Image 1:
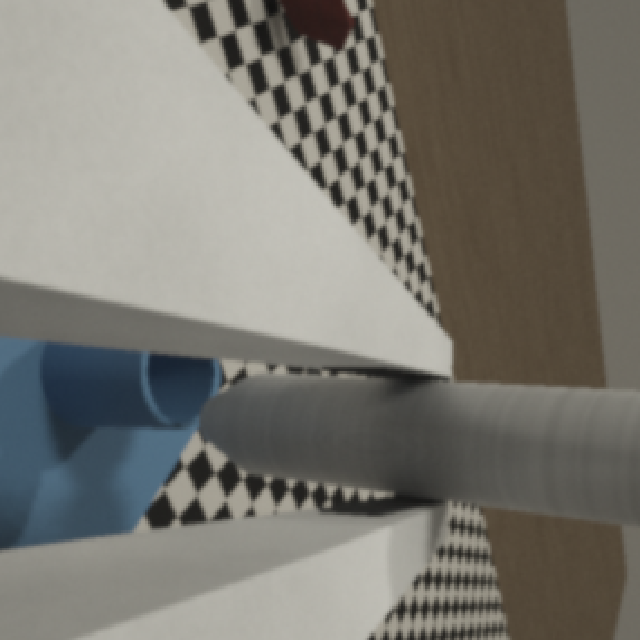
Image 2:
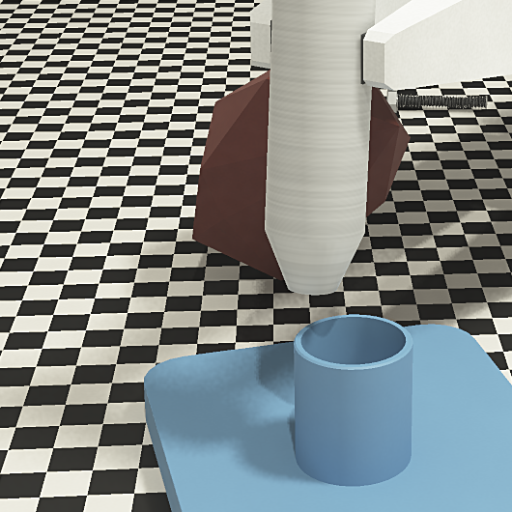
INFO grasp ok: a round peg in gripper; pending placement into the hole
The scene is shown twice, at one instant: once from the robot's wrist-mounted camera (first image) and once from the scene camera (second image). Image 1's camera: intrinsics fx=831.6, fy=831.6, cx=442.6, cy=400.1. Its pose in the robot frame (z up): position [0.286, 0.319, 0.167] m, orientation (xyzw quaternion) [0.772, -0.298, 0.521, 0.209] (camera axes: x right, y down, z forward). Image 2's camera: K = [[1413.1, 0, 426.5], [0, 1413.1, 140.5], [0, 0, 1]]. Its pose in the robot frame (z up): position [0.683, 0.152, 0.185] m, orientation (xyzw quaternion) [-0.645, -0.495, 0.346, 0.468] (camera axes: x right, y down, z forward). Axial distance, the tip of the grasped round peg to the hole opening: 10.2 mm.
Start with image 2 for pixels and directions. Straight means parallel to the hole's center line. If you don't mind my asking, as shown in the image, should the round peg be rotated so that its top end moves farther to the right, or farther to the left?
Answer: Its top end should move 3° farther to the left.

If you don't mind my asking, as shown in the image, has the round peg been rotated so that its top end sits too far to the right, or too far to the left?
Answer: Its top end sits 3° too far to the right.

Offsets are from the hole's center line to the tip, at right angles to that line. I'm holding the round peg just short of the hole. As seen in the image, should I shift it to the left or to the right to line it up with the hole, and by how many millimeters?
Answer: To the right, 9.1 mm

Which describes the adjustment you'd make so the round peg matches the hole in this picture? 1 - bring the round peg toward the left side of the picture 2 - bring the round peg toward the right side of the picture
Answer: 2

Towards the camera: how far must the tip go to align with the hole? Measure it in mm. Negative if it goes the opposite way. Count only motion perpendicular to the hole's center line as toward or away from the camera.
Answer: 5.8

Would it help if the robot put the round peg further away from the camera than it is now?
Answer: No

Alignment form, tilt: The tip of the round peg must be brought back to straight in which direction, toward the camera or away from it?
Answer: The tip must be brought back 9° away from the camera.
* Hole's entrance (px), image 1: (182, 372)
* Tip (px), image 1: (217, 419)
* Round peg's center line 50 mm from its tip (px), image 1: (400, 436)
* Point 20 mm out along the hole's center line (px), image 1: (255, 372)
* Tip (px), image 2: (312, 288)
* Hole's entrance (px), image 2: (353, 339)
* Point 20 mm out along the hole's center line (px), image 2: (353, 257)
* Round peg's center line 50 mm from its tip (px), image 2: (321, 68)
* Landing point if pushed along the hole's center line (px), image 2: (312, 328)
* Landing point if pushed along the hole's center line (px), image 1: (181, 418)

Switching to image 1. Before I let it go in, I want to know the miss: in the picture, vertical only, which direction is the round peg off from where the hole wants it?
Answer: Down

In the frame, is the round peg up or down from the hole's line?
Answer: It's down from the line in the frame.
